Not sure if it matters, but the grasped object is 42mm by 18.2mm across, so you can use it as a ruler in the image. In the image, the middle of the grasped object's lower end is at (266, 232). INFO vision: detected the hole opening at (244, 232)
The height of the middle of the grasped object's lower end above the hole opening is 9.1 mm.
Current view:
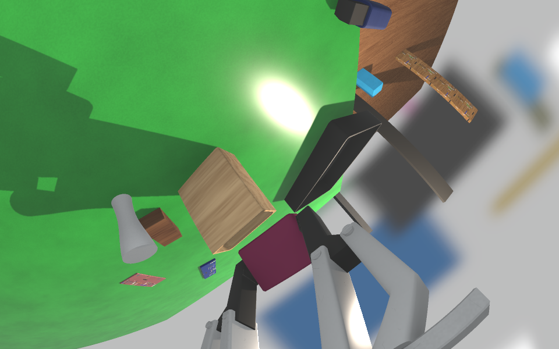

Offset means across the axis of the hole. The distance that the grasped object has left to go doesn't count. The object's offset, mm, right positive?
11 mm
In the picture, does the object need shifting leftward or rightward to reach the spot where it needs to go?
It needs shifting leftward.
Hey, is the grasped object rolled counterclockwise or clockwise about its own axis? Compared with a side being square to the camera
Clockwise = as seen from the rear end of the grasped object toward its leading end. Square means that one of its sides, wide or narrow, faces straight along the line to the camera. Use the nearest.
counterclockwise
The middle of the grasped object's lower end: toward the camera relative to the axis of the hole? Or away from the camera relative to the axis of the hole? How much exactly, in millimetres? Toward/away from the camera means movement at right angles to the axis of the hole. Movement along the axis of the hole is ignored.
Unclear from this view: probably between 9 mm toward and 3 mm away. I'd look again from closer, or from another side.
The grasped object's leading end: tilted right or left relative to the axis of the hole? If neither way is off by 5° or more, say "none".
none
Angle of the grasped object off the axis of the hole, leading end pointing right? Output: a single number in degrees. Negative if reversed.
3
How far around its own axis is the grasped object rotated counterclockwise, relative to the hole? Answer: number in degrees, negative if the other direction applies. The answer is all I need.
0
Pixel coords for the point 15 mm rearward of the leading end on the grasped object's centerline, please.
(280, 252)
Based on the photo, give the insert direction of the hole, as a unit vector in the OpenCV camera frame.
[-0.60, -0.72, 0.35]
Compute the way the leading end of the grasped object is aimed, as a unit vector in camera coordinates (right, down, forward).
[-0.56, -0.75, 0.34]
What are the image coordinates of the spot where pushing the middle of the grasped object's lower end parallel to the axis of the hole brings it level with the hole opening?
(258, 221)
